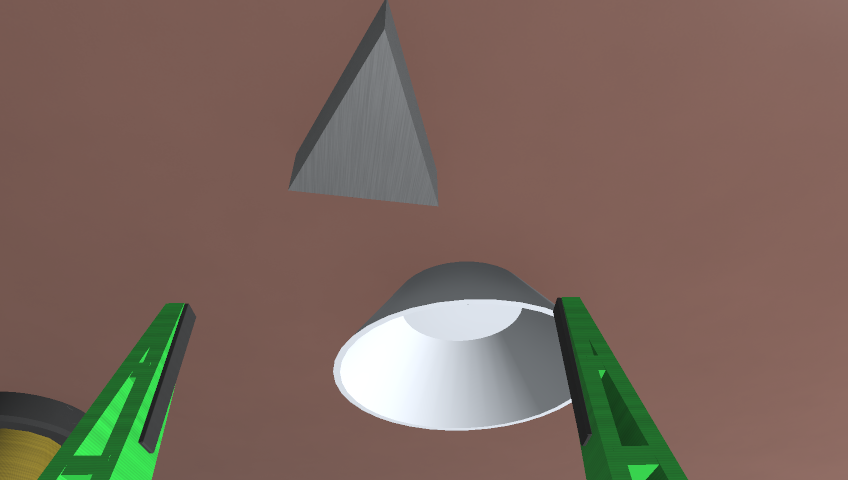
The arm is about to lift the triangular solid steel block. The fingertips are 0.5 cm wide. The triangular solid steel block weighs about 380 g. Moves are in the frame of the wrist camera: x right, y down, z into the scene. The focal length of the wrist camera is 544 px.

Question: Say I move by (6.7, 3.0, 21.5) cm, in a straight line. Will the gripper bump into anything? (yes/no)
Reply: yes

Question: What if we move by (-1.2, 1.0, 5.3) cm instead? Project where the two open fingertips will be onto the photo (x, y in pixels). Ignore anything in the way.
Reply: (227, 318) and (477, 315)

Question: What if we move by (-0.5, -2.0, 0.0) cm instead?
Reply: (170, 219) and (532, 214)

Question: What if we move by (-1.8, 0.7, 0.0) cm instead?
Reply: (110, 342) and (473, 337)

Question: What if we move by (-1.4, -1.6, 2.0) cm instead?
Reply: (173, 238) and (483, 233)

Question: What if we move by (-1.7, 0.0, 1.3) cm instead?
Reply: (146, 302) and (473, 298)

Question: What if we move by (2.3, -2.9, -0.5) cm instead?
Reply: (294, 172) and (673, 167)

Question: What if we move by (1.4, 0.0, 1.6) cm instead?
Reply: (275, 301) and (594, 296)

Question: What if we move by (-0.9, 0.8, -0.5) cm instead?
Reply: (137, 349) and (516, 343)
